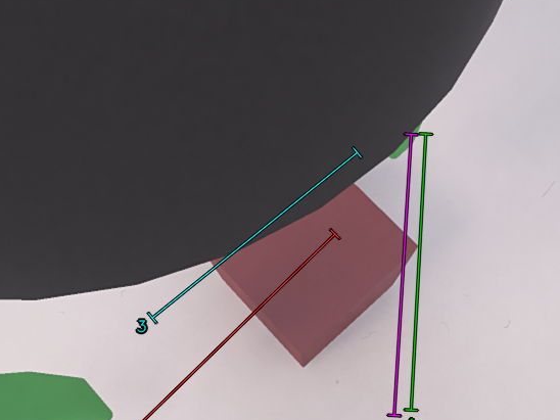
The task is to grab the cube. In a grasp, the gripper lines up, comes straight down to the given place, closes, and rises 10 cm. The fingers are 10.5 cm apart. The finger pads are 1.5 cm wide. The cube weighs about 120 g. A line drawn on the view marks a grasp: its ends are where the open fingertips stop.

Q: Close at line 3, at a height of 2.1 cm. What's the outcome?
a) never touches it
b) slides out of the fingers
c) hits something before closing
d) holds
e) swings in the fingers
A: d
